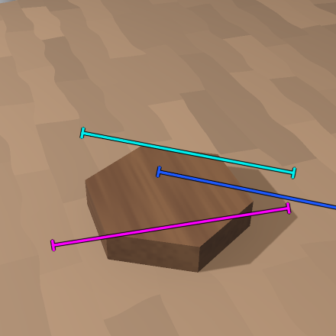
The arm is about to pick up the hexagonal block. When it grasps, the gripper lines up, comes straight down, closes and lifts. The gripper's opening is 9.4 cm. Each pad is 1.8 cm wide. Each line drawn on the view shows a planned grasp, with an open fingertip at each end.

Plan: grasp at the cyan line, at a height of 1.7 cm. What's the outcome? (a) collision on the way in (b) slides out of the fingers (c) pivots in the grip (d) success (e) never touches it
e
